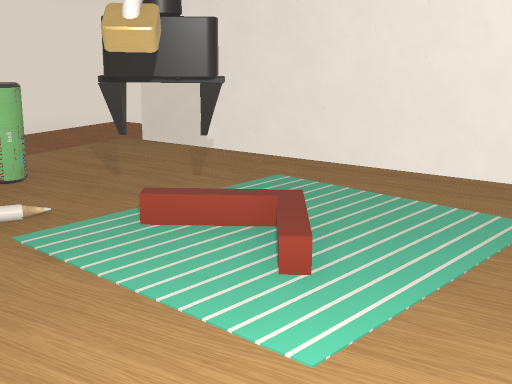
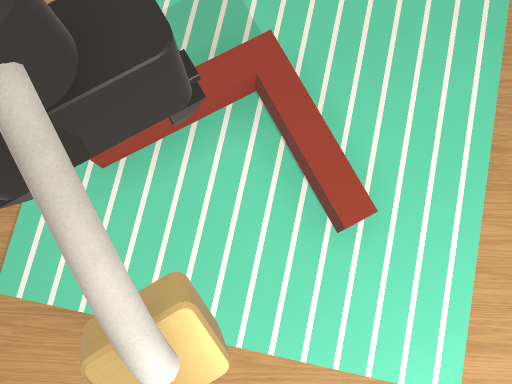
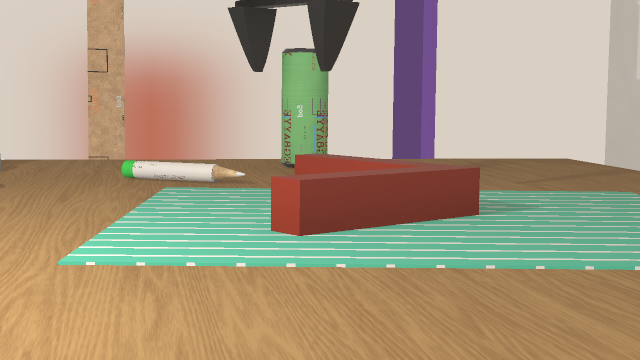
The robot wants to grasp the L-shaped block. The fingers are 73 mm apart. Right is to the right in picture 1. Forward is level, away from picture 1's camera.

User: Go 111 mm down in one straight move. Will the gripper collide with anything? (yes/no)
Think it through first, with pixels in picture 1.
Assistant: Path of the gripper's tip: [163, 134] to [166, 242]
Height above the table: 103 mm to -9 mm
After 104 mm, a finger hits the table at [129, 235].
Answer: yes
